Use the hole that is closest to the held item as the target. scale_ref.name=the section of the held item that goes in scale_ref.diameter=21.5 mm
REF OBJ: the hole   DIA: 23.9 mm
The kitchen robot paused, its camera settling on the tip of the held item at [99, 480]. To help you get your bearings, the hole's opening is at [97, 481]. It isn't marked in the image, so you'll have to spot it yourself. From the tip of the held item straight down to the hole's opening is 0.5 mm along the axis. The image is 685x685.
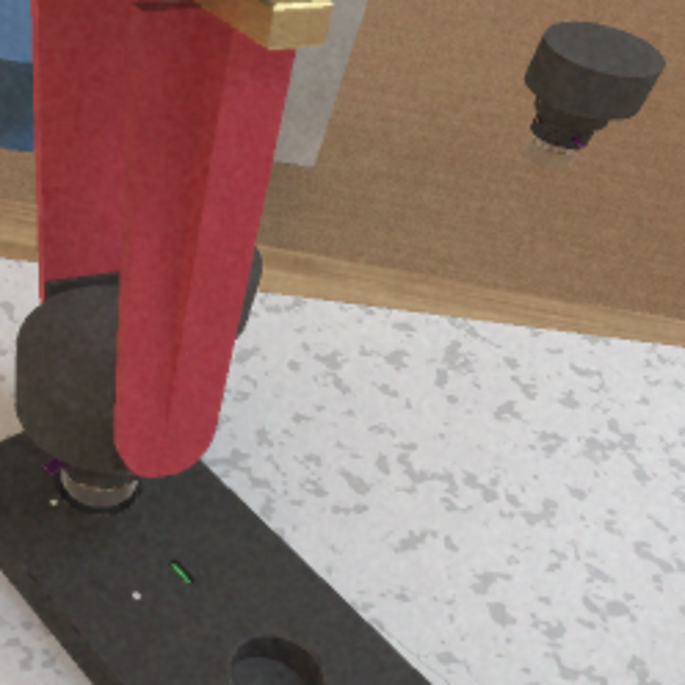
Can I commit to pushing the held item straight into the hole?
Yes. It's lined up and straight, so slide it straight in.
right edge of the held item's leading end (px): [134, 485]
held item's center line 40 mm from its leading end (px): [113, 375]
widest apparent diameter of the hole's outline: 83 px
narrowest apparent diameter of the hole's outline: 61 px
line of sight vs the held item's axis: 42°
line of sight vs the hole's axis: 43°
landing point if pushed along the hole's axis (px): [98, 481]
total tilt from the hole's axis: 2°
